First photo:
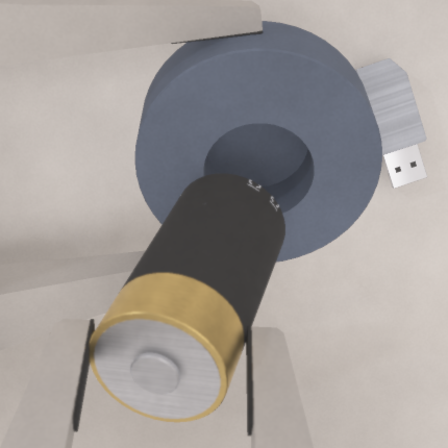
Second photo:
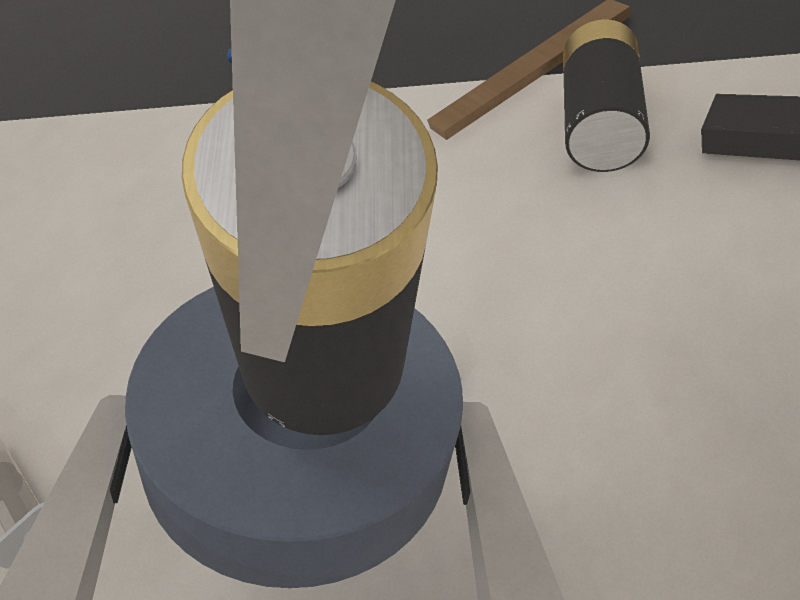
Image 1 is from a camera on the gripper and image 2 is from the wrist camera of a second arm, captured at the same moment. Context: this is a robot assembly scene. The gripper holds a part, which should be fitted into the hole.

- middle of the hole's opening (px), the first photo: [259, 172]
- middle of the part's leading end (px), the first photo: [230, 221]
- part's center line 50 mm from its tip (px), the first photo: [156, 371]
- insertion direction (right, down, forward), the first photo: [-0.07, -0.55, 0.83]
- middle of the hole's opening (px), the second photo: [308, 385]
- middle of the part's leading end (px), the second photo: [323, 357]
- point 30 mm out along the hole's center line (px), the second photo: [311, 268]
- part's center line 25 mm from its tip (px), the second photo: [318, 281]
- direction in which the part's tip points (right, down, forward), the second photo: [-0.07, 0.47, 0.88]
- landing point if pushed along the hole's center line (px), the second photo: [320, 418]
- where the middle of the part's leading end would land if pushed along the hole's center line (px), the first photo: [230, 183]

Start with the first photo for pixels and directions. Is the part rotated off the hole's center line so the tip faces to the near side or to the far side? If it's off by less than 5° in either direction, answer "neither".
neither

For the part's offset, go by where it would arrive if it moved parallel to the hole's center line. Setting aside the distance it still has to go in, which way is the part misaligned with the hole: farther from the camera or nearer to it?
Farther

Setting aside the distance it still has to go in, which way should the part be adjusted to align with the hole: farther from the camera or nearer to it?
Nearer

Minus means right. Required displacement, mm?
-7.2 mm

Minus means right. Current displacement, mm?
7.2 mm

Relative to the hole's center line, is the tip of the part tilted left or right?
right
